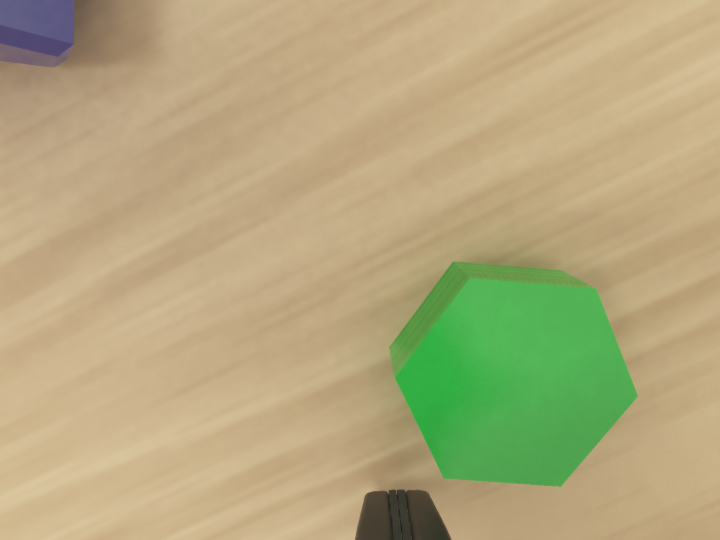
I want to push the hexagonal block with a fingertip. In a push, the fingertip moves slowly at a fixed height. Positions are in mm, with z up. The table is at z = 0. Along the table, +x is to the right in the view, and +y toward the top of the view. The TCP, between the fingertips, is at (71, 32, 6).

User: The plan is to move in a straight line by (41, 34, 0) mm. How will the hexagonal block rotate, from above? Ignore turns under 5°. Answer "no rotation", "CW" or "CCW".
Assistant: CCW

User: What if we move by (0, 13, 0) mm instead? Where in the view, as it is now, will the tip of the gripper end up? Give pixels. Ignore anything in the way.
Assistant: (397, 458)

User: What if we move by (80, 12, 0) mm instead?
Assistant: (666, 458)
